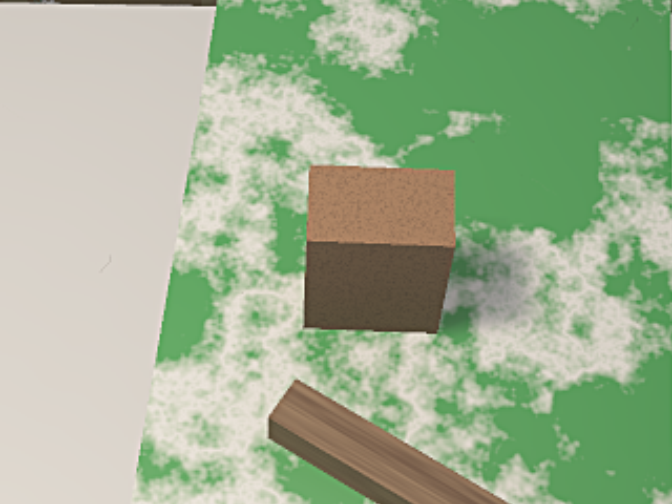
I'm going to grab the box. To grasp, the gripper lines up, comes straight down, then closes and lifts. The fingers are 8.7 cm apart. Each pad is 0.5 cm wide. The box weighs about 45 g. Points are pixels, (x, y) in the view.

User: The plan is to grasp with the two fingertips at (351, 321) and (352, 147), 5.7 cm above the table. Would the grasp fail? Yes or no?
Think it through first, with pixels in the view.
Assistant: Way in: clear.
The fingers overlap it by 2.0 cm from their tips.
Width at the pads: 3.7 cm
Once gripped, the pads press on it head-on.
Weight: about 45 g
Center of mass: (375, 252), 1.1 cm horizontally from the middle of where it's gripped
The pads can hold that.
Answer: No
